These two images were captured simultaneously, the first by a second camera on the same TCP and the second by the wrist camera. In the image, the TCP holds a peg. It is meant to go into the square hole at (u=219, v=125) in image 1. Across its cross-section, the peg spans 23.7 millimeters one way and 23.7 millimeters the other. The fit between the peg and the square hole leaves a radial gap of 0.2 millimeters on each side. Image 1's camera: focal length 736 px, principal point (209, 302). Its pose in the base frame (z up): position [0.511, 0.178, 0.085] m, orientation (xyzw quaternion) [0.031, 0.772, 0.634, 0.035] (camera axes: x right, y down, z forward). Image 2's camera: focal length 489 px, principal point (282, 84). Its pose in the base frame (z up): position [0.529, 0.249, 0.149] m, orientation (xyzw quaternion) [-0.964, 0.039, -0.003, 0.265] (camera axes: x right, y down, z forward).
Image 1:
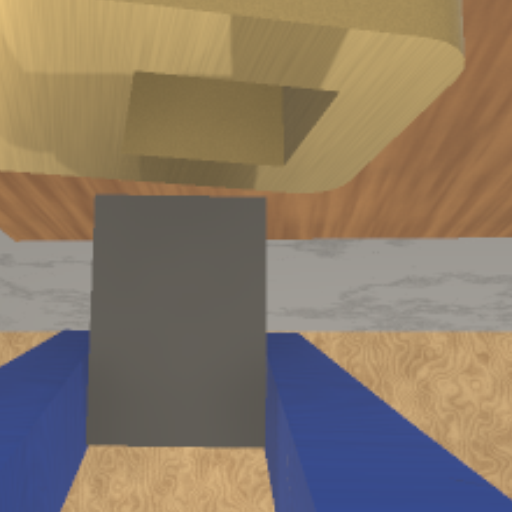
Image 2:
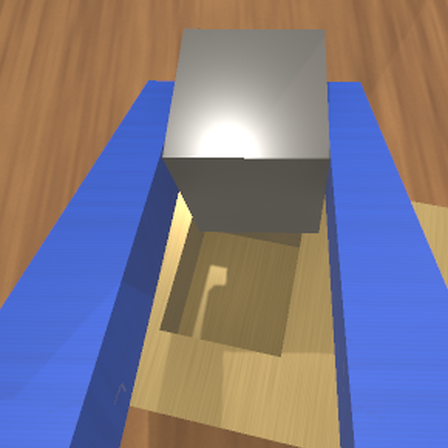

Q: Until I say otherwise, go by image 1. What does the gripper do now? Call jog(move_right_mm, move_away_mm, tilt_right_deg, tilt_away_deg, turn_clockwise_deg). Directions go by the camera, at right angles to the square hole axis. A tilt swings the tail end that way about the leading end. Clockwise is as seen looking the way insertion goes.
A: jog(4.8, -19.3, 0, -3, 10)
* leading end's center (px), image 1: (183, 217)
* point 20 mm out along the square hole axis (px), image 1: (217, 275)
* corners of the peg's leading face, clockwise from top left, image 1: (94, 194), (266, 196), (256, 235), (116, 233)
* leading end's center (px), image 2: (261, 176)
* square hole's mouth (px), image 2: (234, 277)
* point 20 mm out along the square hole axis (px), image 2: (222, 257)
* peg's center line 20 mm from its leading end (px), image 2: (255, 131)
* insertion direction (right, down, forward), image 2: [0.02, 0.51, 0.86]
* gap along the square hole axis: 6 mm
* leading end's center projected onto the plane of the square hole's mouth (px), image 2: (263, 186)
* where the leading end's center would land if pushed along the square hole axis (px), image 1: (184, 178)
